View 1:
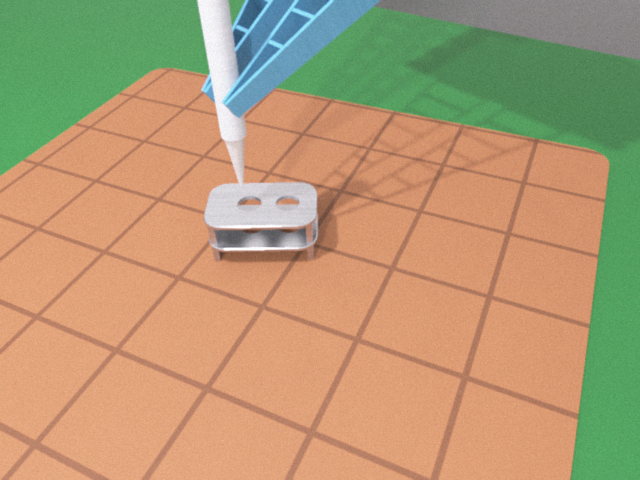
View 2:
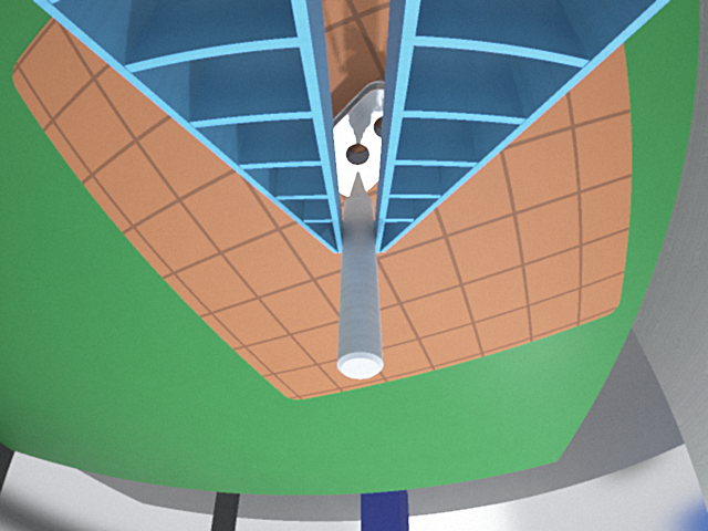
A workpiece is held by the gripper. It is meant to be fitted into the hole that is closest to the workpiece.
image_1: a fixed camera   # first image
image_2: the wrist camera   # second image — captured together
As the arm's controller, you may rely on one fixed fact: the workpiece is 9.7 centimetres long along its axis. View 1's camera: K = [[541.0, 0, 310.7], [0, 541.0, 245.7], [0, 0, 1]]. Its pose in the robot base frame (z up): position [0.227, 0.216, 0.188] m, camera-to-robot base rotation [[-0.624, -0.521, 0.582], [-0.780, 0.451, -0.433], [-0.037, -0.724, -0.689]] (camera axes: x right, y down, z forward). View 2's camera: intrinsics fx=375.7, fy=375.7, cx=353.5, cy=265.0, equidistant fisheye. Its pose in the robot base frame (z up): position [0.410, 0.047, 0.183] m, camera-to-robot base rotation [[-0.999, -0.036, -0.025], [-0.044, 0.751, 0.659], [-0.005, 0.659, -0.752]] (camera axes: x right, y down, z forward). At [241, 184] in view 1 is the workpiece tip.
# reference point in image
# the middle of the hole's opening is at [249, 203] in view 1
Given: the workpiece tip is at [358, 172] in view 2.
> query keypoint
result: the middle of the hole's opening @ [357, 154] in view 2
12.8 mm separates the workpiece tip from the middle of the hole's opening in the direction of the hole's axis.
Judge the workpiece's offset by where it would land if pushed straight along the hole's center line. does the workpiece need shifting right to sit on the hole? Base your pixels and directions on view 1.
yes
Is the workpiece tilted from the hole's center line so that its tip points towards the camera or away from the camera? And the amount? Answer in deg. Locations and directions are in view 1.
0°
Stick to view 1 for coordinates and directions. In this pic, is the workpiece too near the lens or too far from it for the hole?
Too near
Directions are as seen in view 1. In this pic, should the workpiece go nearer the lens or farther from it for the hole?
Farther
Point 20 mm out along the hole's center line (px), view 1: [244, 169]
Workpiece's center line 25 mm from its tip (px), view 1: [234, 137]
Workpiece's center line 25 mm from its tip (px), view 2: [358, 202]
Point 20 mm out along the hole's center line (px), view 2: [357, 174]
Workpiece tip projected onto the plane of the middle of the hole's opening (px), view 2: [357, 159]
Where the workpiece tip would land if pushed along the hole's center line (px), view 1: [245, 206]
